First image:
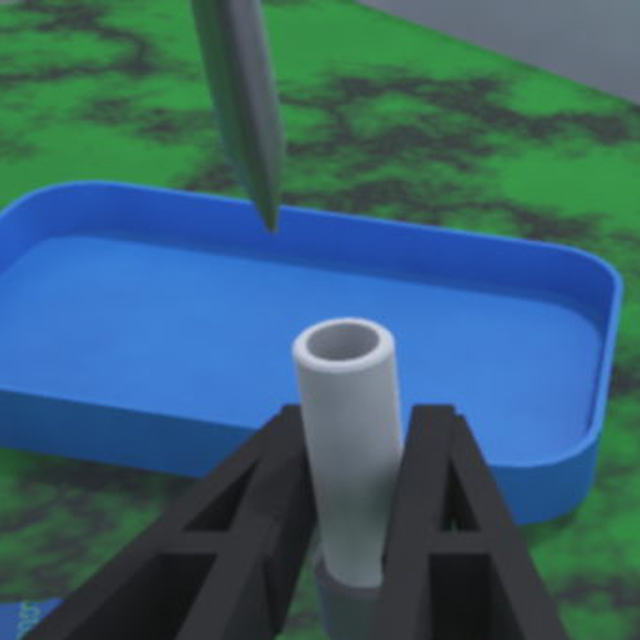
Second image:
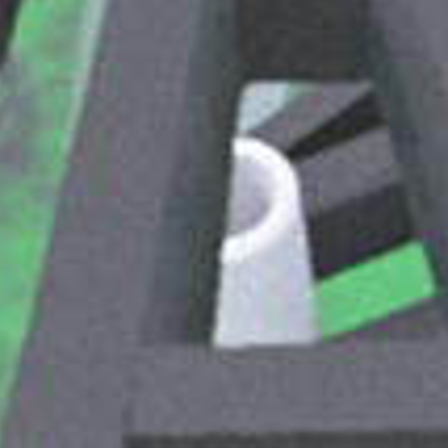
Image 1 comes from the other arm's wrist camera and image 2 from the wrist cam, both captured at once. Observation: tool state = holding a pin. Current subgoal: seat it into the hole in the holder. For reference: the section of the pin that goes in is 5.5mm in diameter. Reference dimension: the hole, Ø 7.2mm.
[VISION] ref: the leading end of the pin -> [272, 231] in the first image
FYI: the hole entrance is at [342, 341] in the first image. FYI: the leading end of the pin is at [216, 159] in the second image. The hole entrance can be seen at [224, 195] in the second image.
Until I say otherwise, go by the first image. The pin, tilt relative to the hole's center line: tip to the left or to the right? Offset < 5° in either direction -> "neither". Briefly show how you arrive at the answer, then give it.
Tip at [272, 231]
10 mm back along its center line: [250, 124]
If it were straight, that would be at [255, 124]
The difference has a component of 5.4 px to the left
At about 11.96 px/mm, that's 5.4 / 11.96 = 0.5 mm
Its back end leans asin(0.5 / 10) = 3° that way, so its tip points to the right
Answer: neither
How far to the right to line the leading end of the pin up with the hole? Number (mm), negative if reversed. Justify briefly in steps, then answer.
Tip at [272, 231], hole at [342, 341]
Gap along the axis ≈ 11.2 mm
Pushed straight in, it lands at [289, 337]
Its miss has a component of 52.7 px to the left
Scale that way ≈ 10.46 px/mm
Offset = 52.7 / 10.46 = 5.0 mm
Answer: 5.0
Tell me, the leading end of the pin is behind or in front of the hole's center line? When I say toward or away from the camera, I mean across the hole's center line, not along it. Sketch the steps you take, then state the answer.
The first image: tip at [272, 231], hole at [342, 341]
The second image: tip at [216, 159], hole at [224, 195]
Let g be the gap along the axis, d the offset away from the first image's camera, and s the offset to the right in the first image
s ≈ -5.0 mm
In the first image it looks 10.5 mm out along the axis: 0.86 g + 0.51 d + 0.01 s = 10.5
In the second image it looks -0.1 mm across the axis (right is positive): -0.94 d - 0.33 s = -0.1
Solving: g = 11.2 mm, d = 1.9 mm
Answer: behind
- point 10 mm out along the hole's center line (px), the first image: [331, 247]
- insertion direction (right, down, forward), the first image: [0.00, 0.79, 0.62]
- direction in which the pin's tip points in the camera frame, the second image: [0.00, 0.69, 0.72]
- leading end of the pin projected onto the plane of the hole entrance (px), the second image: [235, 262]
